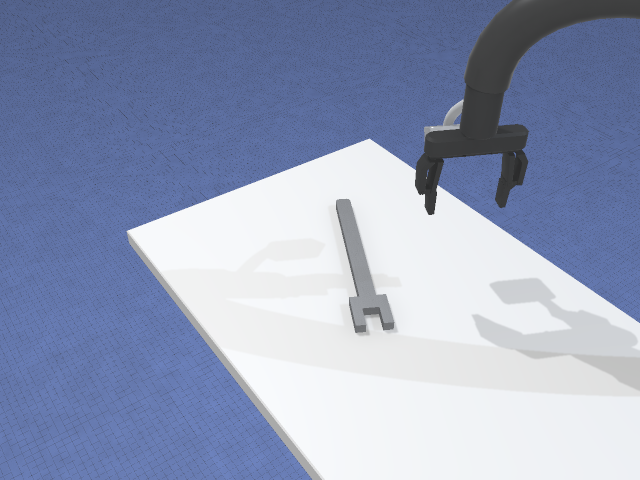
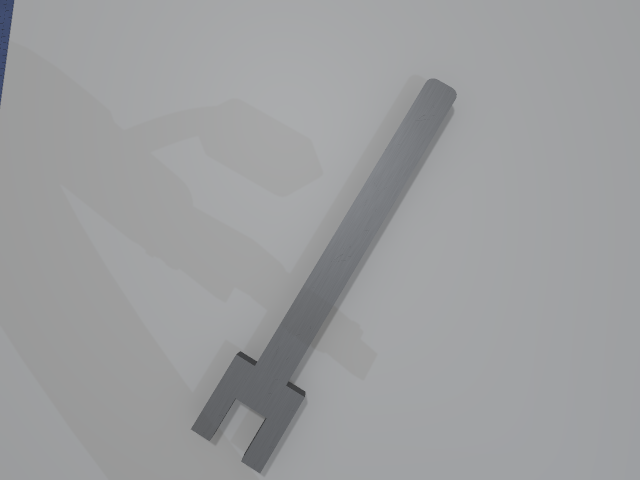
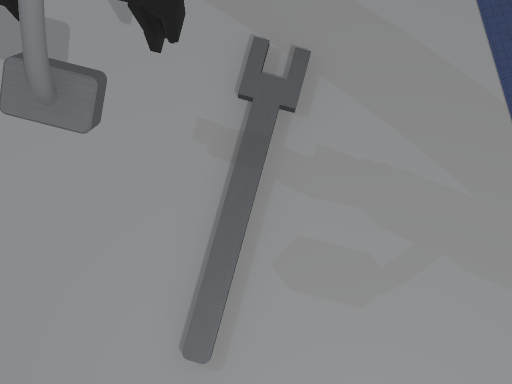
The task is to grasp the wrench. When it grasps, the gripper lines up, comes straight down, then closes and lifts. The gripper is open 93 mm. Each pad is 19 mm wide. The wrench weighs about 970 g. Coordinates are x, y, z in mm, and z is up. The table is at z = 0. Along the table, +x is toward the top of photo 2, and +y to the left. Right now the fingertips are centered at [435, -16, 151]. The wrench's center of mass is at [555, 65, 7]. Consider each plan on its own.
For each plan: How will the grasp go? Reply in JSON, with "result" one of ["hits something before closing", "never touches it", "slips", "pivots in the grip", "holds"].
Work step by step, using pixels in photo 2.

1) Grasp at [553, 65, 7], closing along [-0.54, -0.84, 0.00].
Open fingertips: [275, 244] and [386, 314]
Their height above the table: 7 mm
Way in: clear.
The fingers overlap it by 8 mm from their tips.
Width at the pads: 25 mm
Once gripped, the pads press on it head-on.
Weight: about 970 g
Center of mass: [329, 276], 1 mm horizontally from the middle of where it's gripped
The pads can hold that.
Answer: {"result": "holds"}

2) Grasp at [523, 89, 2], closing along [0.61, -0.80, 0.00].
Open fingertips: [243, 361] and [347, 281]
Their height above the table: 2 mm
Way in: a finger hits the wrench at [348, 280].
Answer: {"result": "hits something before closing"}

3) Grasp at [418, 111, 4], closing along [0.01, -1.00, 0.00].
Open fingertips: [194, 477] and [330, 476]
Their height above the table: 4 mm
Way in: clear.
The fingers overlap it by 11 mm from their tips.
They meet a corner or a slope.
That's too steep for friction to hold.
Answer: {"result": "slips"}
